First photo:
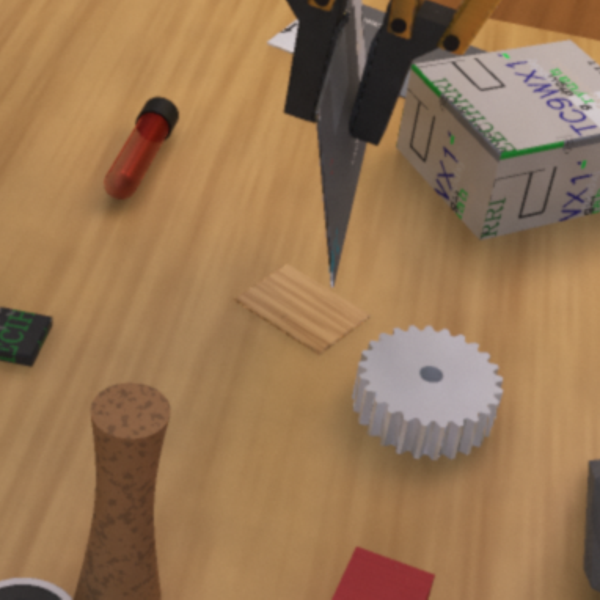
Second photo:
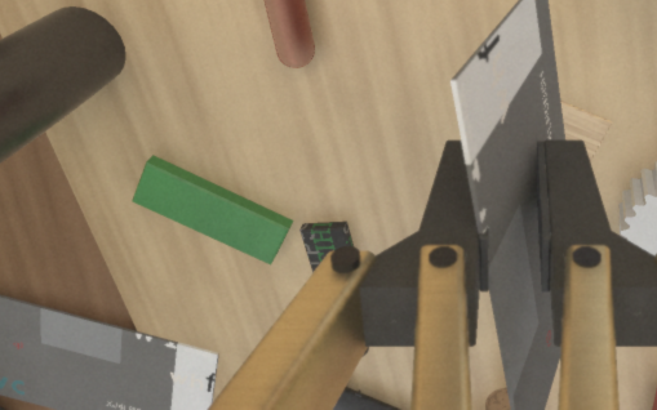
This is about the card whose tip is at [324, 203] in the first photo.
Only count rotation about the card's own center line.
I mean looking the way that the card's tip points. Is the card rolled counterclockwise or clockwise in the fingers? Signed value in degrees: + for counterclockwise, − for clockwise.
-17
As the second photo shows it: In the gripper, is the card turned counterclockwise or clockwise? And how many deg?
17° clockwise
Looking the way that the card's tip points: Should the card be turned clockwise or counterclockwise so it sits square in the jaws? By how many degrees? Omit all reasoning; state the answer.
17° counterclockwise
